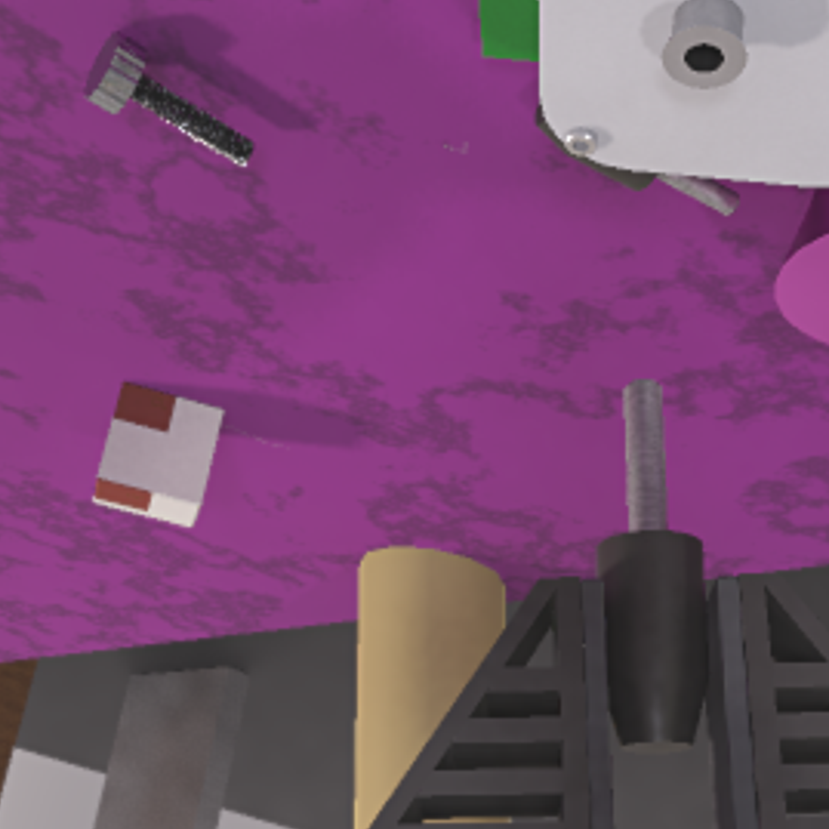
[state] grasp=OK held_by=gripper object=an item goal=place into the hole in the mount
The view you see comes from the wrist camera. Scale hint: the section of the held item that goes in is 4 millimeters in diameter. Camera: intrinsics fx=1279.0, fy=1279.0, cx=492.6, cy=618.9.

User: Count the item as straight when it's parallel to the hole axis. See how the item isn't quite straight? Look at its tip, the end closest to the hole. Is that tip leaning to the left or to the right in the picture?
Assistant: Left
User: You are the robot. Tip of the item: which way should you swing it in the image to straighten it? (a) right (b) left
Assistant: a
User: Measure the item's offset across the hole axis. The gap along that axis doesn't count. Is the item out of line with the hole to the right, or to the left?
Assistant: left
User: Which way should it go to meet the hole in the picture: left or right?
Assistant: Right
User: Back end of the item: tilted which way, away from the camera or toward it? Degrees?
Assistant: Away from the camera, 4°
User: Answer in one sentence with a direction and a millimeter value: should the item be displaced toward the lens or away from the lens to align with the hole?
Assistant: It should be displaced 2 mm toward the lens.
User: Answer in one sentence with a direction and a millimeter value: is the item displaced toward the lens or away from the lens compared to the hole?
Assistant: It is displaced 2 mm away from the lens.
